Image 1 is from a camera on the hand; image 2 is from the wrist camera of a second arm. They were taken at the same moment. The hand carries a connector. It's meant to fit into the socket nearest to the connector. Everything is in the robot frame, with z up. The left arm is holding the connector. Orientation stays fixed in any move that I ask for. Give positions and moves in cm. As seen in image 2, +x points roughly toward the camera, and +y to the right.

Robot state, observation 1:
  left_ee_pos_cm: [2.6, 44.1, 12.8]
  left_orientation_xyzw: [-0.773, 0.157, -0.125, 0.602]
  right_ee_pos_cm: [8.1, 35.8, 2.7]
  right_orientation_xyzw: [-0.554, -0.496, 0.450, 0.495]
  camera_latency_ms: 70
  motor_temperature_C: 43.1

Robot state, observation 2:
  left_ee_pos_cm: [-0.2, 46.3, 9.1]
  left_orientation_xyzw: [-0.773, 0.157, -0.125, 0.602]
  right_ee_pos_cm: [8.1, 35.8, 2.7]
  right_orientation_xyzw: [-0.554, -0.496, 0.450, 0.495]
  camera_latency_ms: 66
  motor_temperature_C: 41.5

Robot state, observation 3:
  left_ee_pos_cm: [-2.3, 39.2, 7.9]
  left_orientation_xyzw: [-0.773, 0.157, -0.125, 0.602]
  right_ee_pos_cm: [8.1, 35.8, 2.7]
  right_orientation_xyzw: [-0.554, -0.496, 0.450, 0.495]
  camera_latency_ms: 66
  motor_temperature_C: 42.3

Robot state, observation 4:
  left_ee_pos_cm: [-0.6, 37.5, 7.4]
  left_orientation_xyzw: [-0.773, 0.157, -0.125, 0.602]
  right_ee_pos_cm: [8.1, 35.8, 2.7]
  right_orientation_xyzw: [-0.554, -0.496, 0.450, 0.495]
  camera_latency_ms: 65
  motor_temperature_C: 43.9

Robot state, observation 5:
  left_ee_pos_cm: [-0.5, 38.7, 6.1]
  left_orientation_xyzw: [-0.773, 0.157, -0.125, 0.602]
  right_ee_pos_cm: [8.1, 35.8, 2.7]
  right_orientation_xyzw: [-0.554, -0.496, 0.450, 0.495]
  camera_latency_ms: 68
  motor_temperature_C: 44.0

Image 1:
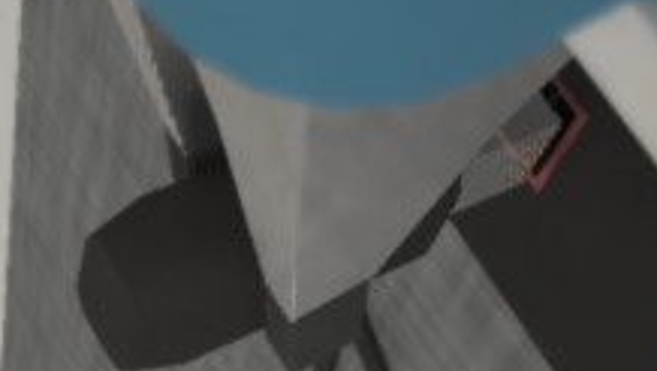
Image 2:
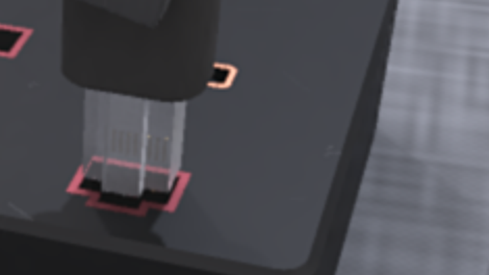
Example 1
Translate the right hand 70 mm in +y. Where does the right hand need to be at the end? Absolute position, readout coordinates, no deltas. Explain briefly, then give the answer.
Now at [8.1, 35.8, 2.7]
Move by [0.0, 7.0, 0.0]
x: 8.1 + 0.0 = 8.1
y: 35.8 + 7.0 = 42.8
z: 2.7 + 0.0 = 2.7
So: [8.1, 42.8, 2.7]
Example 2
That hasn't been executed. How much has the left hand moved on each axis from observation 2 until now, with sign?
[-0.3, -7.6, -3.0]
